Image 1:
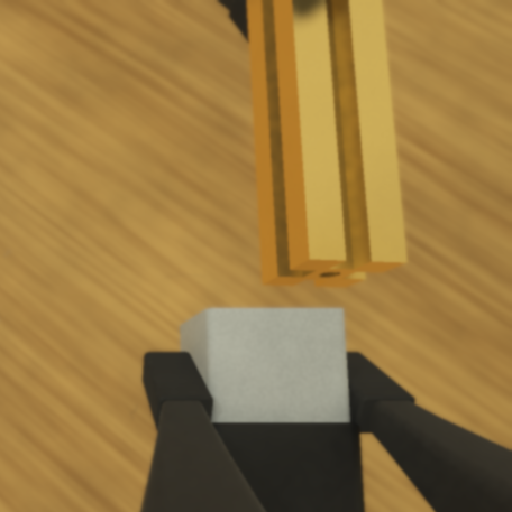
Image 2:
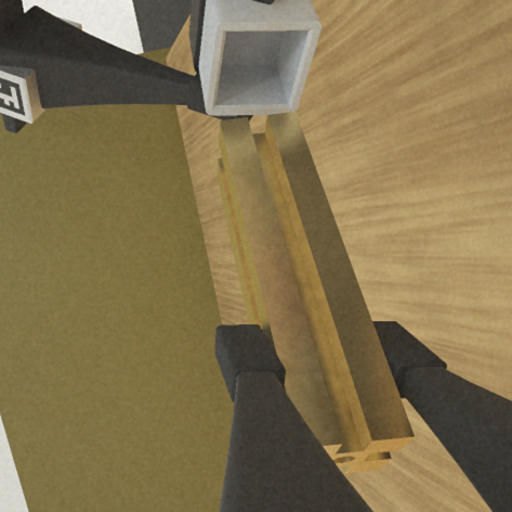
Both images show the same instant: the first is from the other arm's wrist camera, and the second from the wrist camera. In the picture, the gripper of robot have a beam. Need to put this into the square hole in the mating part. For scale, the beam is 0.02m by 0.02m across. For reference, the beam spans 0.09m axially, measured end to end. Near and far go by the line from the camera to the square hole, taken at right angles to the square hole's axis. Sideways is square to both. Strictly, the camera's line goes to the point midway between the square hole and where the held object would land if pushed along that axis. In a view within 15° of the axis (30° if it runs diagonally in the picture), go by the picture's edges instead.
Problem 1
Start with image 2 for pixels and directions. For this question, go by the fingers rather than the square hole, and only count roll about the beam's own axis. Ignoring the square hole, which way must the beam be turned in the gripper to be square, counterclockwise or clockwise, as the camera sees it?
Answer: It must be turned clockwise in the gripper.
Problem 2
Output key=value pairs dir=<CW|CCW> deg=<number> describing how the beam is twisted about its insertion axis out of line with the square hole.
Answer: dir=CCW deg=5
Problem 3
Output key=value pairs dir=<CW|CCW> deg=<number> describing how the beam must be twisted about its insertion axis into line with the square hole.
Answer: dir=CW deg=5
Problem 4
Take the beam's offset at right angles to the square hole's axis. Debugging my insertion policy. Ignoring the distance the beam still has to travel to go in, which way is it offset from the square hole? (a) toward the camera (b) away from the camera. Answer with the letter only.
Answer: b
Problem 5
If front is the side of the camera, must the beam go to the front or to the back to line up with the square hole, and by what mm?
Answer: To the front, 15.2 mm.
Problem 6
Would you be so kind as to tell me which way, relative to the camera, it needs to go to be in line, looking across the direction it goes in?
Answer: Toward the camera
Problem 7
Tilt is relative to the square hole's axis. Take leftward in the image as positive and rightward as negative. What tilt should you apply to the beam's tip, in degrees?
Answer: -2°
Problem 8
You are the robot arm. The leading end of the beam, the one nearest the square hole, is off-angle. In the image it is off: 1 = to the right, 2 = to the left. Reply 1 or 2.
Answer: 2
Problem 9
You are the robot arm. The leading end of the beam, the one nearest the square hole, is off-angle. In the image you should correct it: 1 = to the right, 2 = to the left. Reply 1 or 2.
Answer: 1
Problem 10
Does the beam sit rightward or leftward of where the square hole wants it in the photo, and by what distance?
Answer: Leftward, 6.1 mm
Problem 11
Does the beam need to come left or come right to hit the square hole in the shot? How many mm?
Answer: Right, 6.1 mm
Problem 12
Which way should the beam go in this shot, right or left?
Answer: It should go right.
